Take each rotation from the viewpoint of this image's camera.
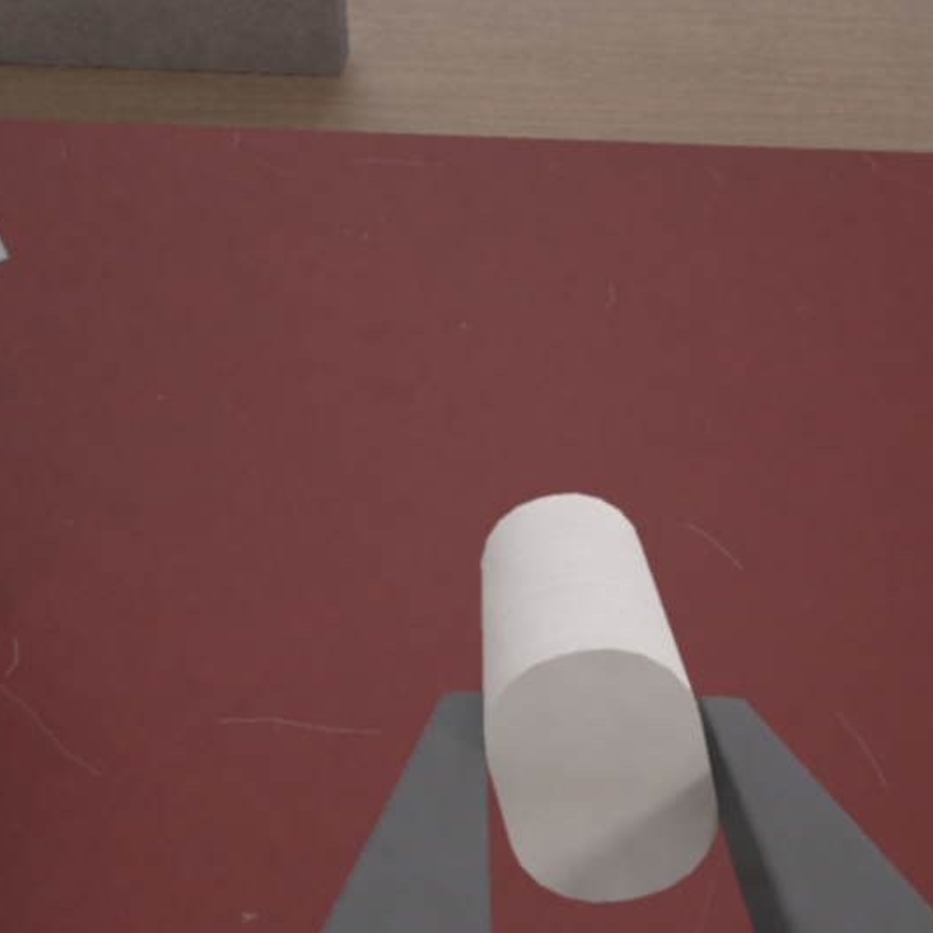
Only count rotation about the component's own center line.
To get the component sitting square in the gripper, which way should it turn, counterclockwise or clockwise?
Clockwise
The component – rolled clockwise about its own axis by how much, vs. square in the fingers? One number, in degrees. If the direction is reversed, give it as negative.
-15
